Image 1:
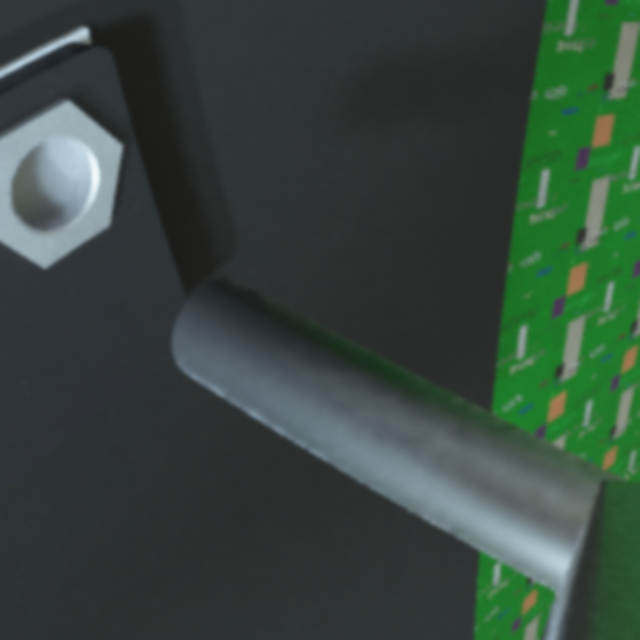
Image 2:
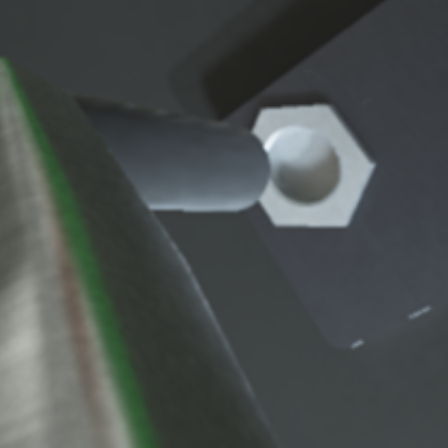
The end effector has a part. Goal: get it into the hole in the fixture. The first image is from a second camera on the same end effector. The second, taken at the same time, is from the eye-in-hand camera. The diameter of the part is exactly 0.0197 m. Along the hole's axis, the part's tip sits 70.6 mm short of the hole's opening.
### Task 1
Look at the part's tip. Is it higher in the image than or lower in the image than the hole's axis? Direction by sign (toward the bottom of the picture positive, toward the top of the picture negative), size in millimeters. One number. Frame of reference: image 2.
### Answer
-3.4
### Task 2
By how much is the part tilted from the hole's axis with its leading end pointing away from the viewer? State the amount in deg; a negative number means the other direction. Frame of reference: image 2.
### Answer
3
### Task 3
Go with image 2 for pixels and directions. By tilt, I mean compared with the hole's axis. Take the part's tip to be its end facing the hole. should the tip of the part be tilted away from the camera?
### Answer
no
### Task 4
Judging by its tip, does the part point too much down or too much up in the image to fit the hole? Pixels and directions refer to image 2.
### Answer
down
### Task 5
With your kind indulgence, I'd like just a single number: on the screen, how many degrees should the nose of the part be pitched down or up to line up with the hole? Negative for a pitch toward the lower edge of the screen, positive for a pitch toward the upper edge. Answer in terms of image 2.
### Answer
+7°
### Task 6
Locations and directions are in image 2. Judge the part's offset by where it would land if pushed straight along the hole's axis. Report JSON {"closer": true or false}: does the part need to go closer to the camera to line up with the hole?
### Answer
{"closer": false}
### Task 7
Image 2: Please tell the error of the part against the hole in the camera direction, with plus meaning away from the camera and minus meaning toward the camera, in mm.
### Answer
-11.5 mm
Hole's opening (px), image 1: [54, 186]
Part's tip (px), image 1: [211, 327]
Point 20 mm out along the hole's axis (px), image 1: [86, 205]
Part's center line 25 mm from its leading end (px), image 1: [302, 379]
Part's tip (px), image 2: [229, 166]
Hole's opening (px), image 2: [300, 165]
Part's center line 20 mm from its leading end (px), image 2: [190, 162]
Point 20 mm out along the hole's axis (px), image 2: [274, 171]
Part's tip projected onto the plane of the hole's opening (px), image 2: [334, 147]
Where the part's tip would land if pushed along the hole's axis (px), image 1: [67, 228]
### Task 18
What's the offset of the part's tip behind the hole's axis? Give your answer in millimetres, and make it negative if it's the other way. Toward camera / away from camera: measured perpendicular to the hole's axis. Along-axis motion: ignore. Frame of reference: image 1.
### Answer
9.8
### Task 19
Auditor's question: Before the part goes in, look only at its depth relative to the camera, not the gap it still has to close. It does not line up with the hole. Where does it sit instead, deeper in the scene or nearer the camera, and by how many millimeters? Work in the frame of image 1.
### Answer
Deeper in the scene, 9.8 mm
